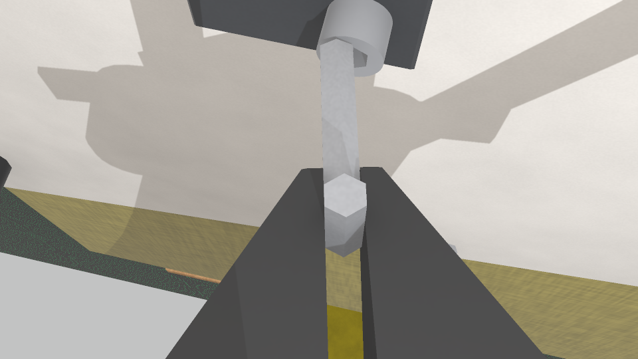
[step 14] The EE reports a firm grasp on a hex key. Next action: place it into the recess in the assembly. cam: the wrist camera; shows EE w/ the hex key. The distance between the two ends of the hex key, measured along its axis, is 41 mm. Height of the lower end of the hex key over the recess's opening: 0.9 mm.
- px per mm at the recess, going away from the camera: 2.8
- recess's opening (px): (349, 57)
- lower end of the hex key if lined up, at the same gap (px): (348, 61)
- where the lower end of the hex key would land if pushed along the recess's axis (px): (337, 45)
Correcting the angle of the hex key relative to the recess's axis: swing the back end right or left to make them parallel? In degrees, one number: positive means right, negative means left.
-14
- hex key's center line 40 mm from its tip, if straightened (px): (283, 245)
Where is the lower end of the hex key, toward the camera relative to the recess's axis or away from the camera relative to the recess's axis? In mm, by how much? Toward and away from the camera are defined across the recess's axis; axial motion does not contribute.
toward, 3 mm
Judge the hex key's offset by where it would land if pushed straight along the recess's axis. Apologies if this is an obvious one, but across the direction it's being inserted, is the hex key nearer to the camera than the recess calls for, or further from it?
nearer
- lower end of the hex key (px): (336, 49)
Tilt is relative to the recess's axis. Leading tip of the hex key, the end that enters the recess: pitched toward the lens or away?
Away
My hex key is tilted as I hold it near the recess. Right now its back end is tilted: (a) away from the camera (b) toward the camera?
b
